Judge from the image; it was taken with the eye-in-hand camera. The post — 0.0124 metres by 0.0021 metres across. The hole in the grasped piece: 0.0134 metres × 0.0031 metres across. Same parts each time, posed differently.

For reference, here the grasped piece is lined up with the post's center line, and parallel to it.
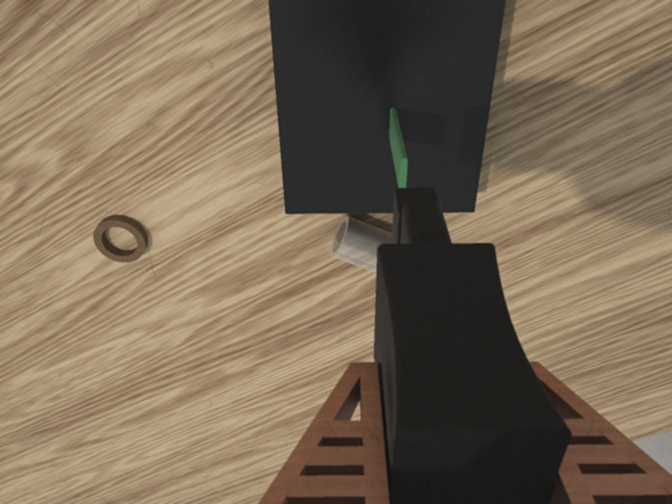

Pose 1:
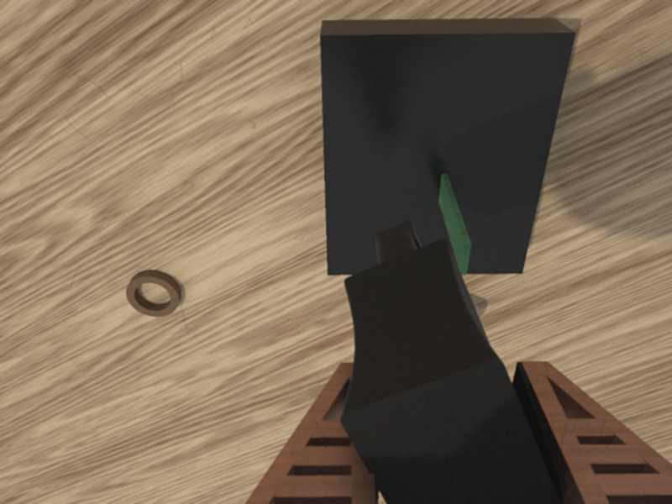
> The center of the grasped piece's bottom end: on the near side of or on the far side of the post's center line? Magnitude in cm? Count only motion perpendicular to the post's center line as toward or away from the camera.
near side, 1.1 cm

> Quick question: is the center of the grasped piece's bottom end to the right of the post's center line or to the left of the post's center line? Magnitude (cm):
left, 1.7 cm

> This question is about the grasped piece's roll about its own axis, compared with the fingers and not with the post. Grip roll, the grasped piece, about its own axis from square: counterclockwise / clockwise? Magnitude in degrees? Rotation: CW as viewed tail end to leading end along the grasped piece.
counterclockwise, 24°
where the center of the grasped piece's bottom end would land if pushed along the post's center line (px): [403, 243]
